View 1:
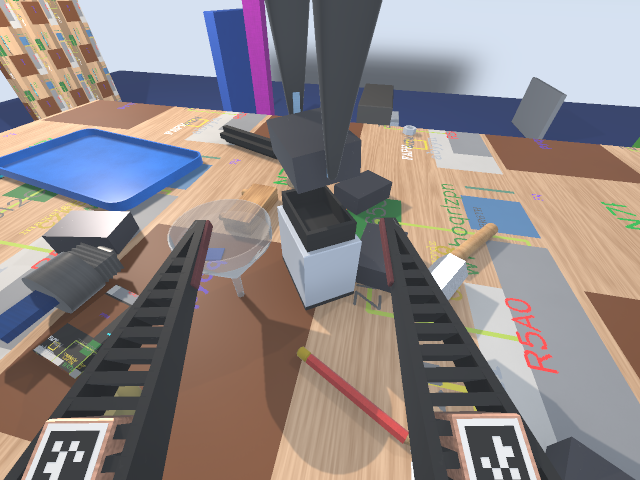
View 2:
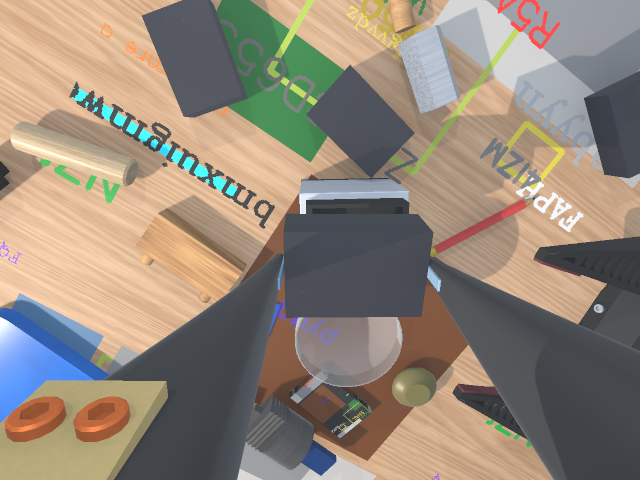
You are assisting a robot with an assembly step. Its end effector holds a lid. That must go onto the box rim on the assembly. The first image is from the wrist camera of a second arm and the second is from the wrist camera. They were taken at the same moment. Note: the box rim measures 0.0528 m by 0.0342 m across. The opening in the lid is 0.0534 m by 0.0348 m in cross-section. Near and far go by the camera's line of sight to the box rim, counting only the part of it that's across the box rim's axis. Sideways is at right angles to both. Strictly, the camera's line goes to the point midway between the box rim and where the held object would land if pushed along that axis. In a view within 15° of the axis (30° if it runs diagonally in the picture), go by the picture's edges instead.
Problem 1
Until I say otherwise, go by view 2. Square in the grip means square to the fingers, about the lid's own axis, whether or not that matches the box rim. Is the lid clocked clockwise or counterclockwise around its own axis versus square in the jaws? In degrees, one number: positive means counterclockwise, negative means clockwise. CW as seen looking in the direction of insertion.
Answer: 0

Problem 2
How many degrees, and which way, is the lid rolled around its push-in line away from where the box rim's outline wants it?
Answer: 2° clockwise.

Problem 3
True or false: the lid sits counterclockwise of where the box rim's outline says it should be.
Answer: False.

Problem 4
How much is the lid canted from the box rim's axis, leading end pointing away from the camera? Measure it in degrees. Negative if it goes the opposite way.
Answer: -6

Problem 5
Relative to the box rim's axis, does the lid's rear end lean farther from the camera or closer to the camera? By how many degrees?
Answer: Farther, 6°

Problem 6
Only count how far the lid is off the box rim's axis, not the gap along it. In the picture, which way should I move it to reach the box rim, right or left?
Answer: right
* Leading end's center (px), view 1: (312, 162)
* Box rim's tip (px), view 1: (316, 205)
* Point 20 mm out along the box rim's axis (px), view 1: (316, 179)
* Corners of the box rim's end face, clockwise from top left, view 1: (281, 191), (324, 182), (357, 222), (306, 235)
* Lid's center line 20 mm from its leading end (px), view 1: (309, 131)
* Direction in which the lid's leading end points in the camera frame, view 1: [0.08, 0.71, 0.70]
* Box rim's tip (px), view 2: (357, 236)
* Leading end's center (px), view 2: (350, 253)
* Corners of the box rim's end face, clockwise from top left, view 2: (305, 204), (409, 202), (406, 265), (307, 268)
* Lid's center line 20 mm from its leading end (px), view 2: (355, 275)
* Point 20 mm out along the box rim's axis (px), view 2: (362, 247)
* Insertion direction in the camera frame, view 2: [-0.03, -0.28, 0.96]
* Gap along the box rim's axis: 2.85 cm
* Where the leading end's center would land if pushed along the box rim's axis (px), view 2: (344, 236)
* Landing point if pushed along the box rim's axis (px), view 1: (312, 200)
